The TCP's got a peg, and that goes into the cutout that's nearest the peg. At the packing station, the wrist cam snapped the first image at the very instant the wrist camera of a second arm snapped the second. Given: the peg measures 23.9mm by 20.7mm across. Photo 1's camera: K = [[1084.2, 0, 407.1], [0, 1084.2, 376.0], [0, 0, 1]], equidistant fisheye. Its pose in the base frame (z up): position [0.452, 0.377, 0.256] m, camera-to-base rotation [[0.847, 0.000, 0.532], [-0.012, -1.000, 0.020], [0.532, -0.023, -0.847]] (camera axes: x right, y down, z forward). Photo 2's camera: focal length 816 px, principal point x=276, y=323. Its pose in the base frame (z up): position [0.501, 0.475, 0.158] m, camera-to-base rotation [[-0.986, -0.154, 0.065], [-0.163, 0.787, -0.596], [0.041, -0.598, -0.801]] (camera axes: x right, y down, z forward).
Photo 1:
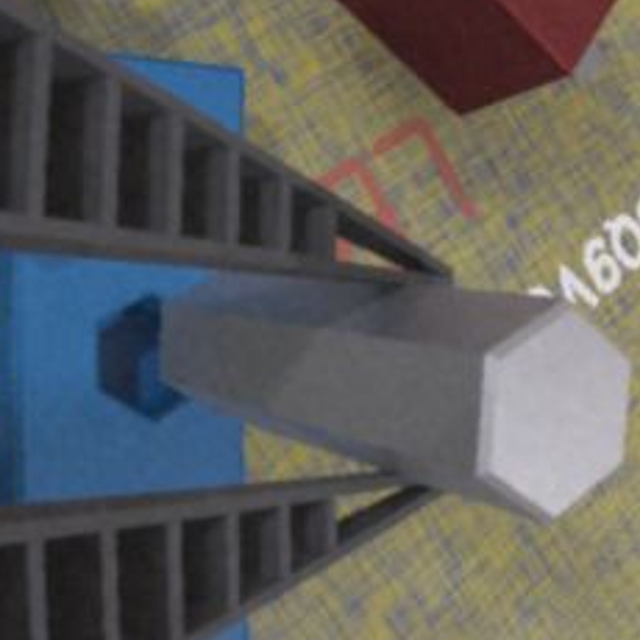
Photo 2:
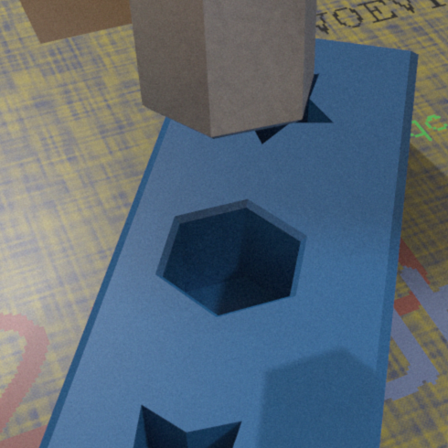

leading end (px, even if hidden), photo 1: x=215, y=341
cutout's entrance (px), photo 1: x=152, y=355
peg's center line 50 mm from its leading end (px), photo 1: x=385, y=376
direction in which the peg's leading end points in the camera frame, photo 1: [-0.58, -0.12, 0.81]
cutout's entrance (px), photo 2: x=233, y=254
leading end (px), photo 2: x=230, y=95
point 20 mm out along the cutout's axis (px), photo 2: x=232, y=164
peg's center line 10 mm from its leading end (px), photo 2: x=228, y=22
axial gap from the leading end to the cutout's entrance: 33.0 mm
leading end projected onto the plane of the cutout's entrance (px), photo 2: x=231, y=259
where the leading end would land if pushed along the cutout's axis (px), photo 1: x=152, y=350
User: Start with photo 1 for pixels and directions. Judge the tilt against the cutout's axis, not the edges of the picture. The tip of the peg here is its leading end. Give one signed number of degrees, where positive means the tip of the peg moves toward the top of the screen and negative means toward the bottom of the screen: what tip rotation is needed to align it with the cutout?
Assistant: -8
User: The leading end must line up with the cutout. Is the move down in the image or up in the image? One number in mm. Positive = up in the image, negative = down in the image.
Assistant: -1.0
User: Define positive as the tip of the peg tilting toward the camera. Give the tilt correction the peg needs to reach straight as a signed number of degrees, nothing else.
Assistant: -2
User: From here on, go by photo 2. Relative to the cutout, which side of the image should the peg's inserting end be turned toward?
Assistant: Left
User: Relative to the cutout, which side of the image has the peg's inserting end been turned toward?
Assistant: Right
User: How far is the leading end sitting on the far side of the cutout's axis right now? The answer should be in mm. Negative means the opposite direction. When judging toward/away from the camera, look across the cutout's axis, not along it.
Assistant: -1.0
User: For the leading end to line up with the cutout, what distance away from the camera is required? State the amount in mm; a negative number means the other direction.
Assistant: 1.0
